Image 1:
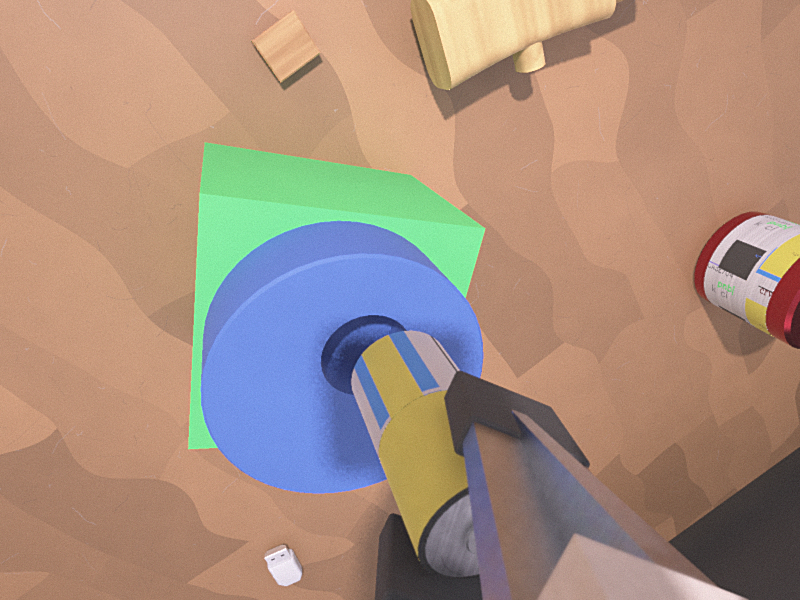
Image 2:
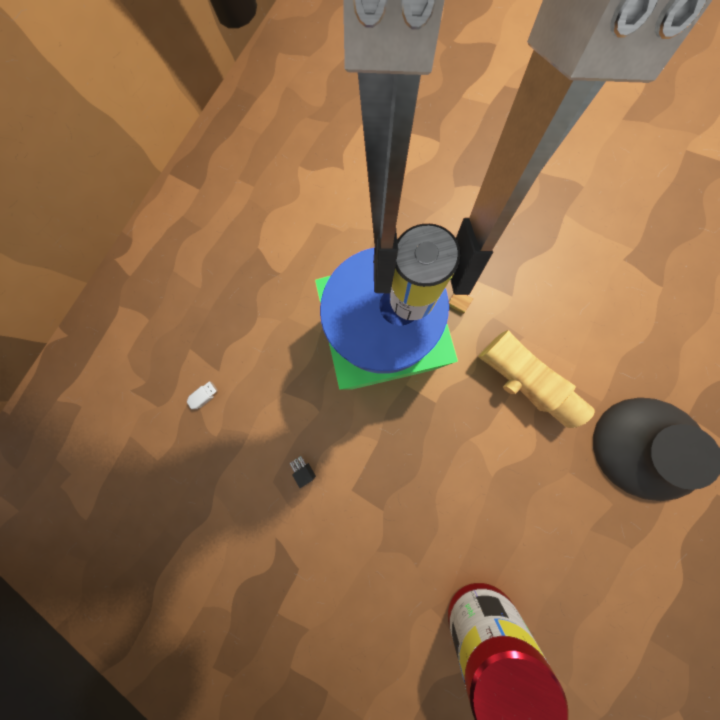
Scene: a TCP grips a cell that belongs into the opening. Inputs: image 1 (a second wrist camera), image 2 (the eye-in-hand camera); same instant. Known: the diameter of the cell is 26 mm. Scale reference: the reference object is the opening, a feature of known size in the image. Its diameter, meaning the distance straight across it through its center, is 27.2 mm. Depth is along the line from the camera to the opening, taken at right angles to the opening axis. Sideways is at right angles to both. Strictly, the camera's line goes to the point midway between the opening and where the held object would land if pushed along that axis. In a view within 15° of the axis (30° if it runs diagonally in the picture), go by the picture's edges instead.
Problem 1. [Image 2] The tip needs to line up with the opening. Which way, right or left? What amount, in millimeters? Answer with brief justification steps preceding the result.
Tip at [412, 298], opening at [400, 305]
Gap along the axis ≈ 17.1 mm
Pushed straight in, it lands at [409, 307]
Its miss has a component of 9.9 px right
Scale that way ≈ 1.55 px/mm
Offset = 9.9 / 1.55 = 6.4 mm
So: Left, 6.4 mm
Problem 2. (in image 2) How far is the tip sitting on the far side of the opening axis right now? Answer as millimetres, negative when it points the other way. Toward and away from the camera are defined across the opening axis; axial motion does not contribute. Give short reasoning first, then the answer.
Image 2: tip at [412, 298], opening at [400, 305]
Image 1: tip at [400, 373], opening at [367, 356]
Let g be the gap along the axis, d the offset away from image 2's camera, and s the offset to the right in image 2
s ≈ 6.4 mm
In image 2 it looks 4.7 mm out along the axis: 0.32 g + 0.95 d - 0.06 s = 4.7
In image 1 it looks 7.6 mm out along the axis: 0.59 g - 0.69 d - 0.42 s = 7.6
Solving: g = 17.0 mm, d = -0.4 mm
So: -0.4
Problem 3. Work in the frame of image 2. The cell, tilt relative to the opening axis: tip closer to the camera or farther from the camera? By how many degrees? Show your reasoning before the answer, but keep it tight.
If it were straight, the cell would be seen about 21° from end-on
It's seen about 20° from end-on
Its rear end leans 21 - 20 = 1° closer to the camera, so its tip points farther from the camera
So: Farther, 1°
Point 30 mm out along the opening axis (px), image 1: [398, 422]
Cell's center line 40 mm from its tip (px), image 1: [463, 489]
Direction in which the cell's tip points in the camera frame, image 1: [-0.32, -0.45, 0.83]
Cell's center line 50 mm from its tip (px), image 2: [426, 254]
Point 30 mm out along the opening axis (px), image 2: [403, 287]
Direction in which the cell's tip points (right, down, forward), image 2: [0.10, 0.11, 0.99]
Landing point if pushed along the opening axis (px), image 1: [382, 340]
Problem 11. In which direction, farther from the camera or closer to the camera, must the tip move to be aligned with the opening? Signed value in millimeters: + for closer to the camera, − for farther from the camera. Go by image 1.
-2.8
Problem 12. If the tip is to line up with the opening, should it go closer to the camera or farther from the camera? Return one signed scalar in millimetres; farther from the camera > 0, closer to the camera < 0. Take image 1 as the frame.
+2.8
